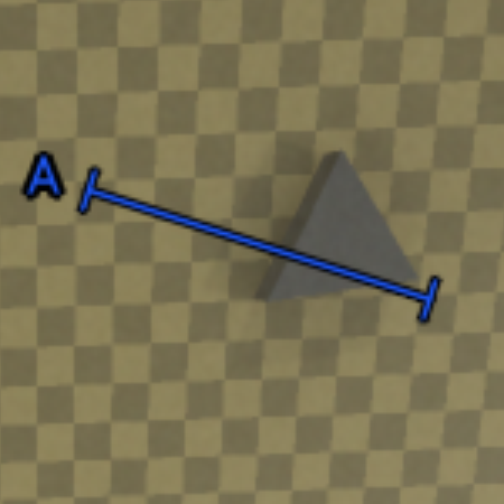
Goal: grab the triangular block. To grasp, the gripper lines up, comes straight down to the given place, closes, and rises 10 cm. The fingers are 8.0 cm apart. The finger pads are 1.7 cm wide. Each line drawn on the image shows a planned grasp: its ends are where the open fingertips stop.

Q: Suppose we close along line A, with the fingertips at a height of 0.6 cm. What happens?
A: It's held firmly, and lifts cleanly.
